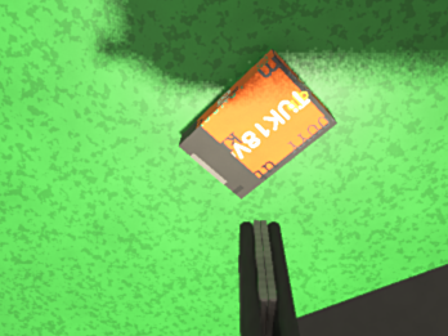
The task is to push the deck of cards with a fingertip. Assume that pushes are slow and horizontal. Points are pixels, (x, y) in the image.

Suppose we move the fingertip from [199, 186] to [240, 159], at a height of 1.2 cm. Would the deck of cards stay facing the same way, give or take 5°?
No
